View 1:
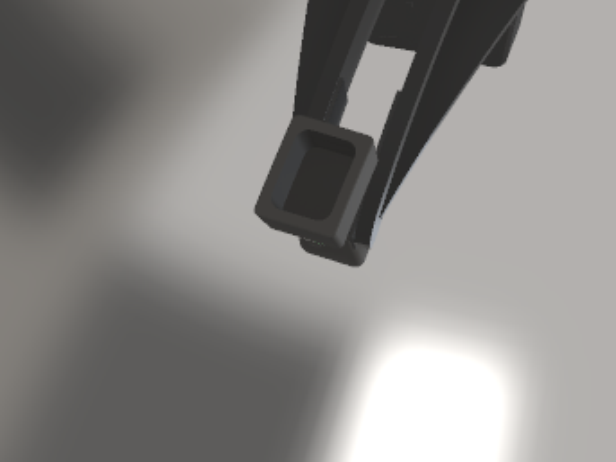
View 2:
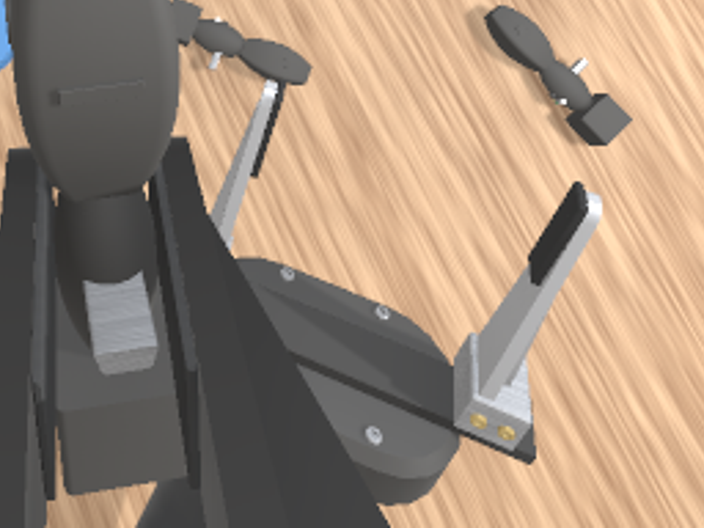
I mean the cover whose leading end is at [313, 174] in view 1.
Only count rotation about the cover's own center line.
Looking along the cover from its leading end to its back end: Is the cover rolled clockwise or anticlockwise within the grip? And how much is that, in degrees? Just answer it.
Clockwise, 5°
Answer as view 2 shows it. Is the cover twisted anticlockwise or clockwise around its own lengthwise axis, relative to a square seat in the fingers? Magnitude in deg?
Anticlockwise, 5°
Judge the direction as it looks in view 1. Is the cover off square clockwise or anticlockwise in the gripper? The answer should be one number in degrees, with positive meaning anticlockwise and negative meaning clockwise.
-5
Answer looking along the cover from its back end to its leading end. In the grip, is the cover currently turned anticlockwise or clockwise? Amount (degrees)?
Anticlockwise, 5°
